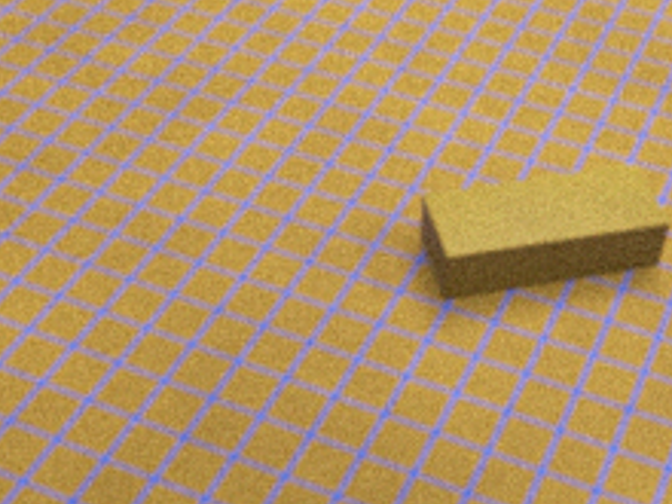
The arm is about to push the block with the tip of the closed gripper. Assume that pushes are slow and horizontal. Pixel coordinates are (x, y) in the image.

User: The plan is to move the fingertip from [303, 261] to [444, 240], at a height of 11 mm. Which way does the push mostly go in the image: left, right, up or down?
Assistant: right

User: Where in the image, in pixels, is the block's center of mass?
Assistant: [541, 230]

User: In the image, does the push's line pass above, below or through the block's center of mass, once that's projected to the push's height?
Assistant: Through it

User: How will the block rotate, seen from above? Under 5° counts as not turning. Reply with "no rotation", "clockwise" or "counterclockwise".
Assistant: no rotation
